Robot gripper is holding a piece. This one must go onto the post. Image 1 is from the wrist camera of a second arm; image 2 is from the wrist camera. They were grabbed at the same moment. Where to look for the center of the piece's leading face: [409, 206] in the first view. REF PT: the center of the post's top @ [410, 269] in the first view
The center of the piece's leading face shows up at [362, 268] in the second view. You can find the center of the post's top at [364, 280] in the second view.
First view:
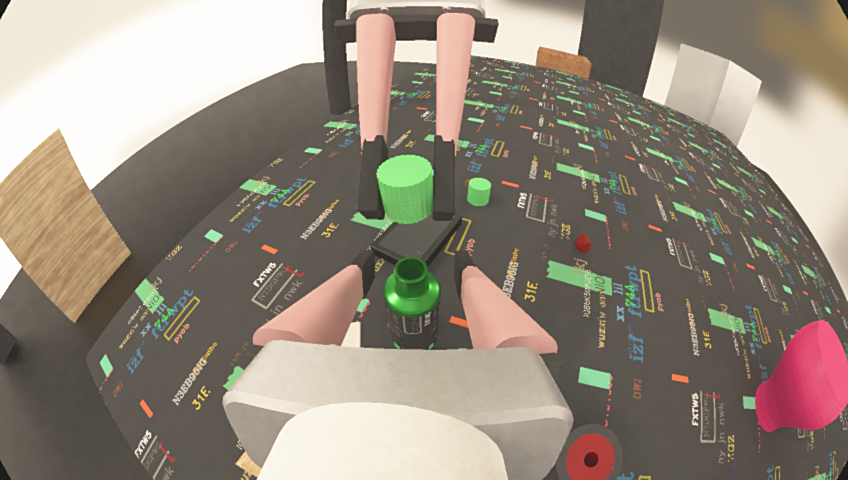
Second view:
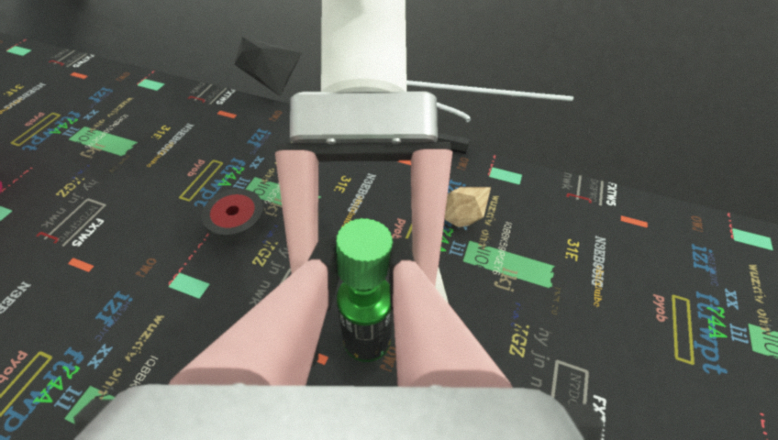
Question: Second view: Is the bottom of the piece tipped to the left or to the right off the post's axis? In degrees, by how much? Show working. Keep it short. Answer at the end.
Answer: Bottom at [362, 268]
10 mm back along its center line: [363, 254]
If it were straight, that would be at [362, 255]
The difference has a component of 1.7 px to the right
At about 2.41 px/mm, that's 1.7 / 2.41 = 0.7 mm
Its back end leans asin(0.7 / 10) = 4° that way, so its bottom points to the left
=> left, 4°
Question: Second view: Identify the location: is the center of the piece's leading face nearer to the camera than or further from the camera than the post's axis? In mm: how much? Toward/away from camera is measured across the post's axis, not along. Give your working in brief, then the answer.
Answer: The second view: bottom at [362, 268], post at [364, 280]
The first view: bottom at [409, 206], post at [410, 269]
Let g be the gap along the axis, d the offset away from the second view's camera, and s the offset to the right in the second view
s ≈ -0.4 mm
In the second view it looks 5.1 mm out along the axis: 0.51 g + 0.86 d = 5.1
In the first view it looks 27.7 mm out along the axis: 0.64 g - 0.77 d + 0.02 s = 27.7
Solving: g = 29.4 mm, d = -11.5 mm
=> nearer, 11.5 mm
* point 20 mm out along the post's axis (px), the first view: [409, 239]
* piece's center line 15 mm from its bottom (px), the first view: [405, 179]
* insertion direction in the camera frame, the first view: [0.00, 0.71, 0.71]
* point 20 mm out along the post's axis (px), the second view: [363, 258]
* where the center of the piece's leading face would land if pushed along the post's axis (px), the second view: [364, 300]
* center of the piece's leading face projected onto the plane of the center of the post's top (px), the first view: [411, 251]
